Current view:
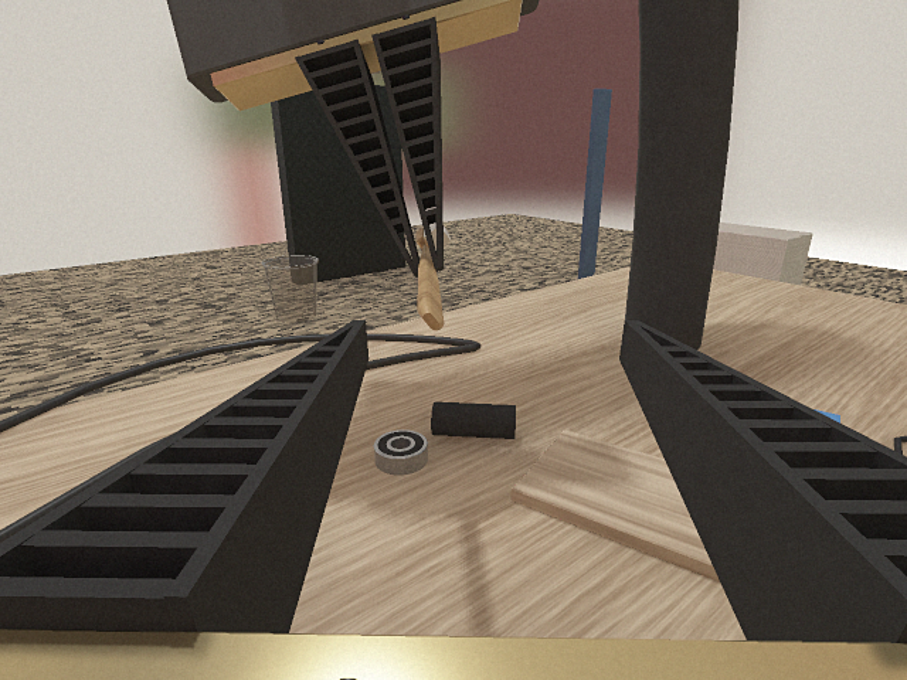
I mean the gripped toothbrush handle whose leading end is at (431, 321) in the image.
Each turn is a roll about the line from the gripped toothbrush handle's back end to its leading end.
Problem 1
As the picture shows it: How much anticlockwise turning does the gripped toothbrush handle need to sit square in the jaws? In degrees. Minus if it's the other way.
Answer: -22

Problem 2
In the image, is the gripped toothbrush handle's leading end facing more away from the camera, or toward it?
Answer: toward
